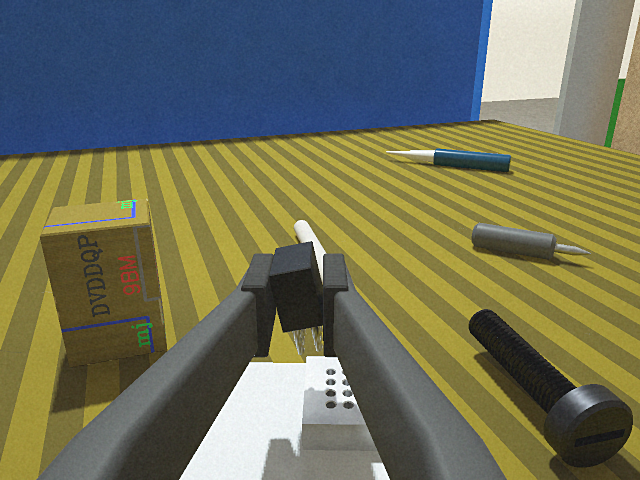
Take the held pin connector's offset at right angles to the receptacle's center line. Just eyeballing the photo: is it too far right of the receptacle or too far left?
It's too far left.

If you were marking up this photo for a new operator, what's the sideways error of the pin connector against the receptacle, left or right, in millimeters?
Left, 8 mm

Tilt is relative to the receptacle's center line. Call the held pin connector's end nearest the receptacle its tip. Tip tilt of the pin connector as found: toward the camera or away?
As found, the tip is tilted 4° toward the camera.

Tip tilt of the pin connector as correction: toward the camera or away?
As correction, the tip should be tilted 4° away from the camera.

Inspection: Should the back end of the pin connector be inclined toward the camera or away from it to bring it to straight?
The back end should be inclined 4° toward the camera.

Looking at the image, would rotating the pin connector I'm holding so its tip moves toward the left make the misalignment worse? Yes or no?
No

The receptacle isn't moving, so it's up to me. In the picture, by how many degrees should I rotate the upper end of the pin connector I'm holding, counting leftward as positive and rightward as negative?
-12°
